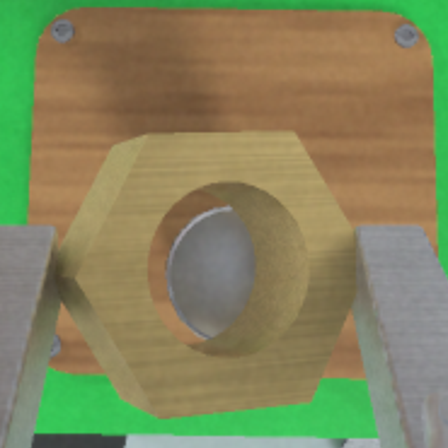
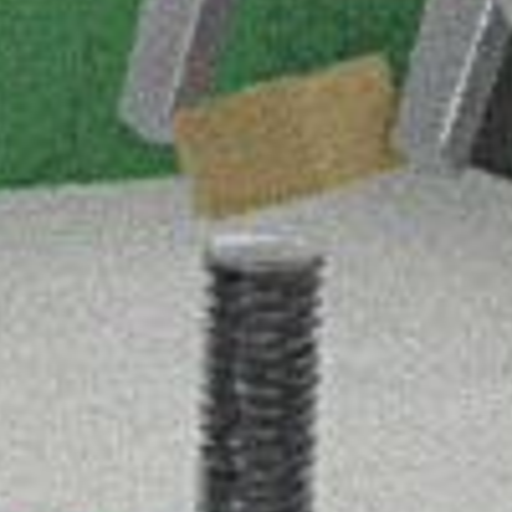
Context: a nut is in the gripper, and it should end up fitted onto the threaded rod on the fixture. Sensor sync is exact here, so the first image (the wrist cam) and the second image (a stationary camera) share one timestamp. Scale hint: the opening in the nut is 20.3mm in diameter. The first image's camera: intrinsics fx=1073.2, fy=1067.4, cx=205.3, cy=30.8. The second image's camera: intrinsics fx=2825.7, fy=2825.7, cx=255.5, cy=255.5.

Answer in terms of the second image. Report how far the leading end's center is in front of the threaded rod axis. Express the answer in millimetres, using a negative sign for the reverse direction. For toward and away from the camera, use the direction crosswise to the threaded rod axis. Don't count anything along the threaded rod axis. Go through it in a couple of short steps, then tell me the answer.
Leading end at (303, 190), threaded rod at (263, 247)
Gap along the axis ≈ 10.2 mm
Pushed straight on, it lands at (300, 255)
Its miss has a component of 6.1 px toward the viewer
Scale that way ≈ 1.5 px/mm
Offset = 6.1 / 1.5 = 4.1 mm
Answer: 4.1

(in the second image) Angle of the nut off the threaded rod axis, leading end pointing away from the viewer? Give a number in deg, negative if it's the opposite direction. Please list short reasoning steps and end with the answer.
If it were straight, the nut would be seen about 78° from end-on
It's seen about 86° from end-on
Its rear end leans 86 - 78 = 8° away from the viewer, so its leading end points toward the viewer
Answer: -8

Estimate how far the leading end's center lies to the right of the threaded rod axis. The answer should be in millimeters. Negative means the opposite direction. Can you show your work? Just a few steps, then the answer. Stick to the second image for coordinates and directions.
Leading end at (303, 190), threaded rod at (263, 247)
Gap along the axis ≈ 10.2 mm
Pushed straight on, it lands at (300, 255)
Its miss has a component of 37.0 px to the right
Scale that way ≈ 6.44 px/mm
Offset = 37.0 / 6.44 = 5.7 mm
Answer: 5.7

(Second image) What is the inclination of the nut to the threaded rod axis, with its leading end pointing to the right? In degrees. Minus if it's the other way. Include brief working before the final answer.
Leading end at (303, 190)
10 mm back along its center line: (285, 127)
If it were straight, that would be at (305, 126)
The difference has a component of 20.0 px to the left
At about 6.53 px/mm, that's 20.0 / 6.53 = 3.1 mm
Its rear end leans asin(3.1 / 10) = 18° that way, so its leading end points to the right
Answer: 18
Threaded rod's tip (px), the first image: (234, 274)
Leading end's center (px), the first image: (184, 265)
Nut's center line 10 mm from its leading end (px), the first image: (210, 267)
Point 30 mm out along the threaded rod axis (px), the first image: (241, 280)
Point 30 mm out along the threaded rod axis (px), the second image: (270, 57)
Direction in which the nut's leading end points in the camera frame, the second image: [0.27, 0.96, 0.08]
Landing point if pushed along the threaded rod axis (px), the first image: (185, 264)

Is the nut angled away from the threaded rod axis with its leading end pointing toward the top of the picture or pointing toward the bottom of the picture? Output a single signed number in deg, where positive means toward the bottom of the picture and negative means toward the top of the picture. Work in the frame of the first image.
0

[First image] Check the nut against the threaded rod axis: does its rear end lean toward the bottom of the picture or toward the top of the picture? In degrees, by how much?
0 deg

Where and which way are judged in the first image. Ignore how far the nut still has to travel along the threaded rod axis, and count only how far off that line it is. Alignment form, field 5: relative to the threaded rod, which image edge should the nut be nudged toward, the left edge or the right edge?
Right edge

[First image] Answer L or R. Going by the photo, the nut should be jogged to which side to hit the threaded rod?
R
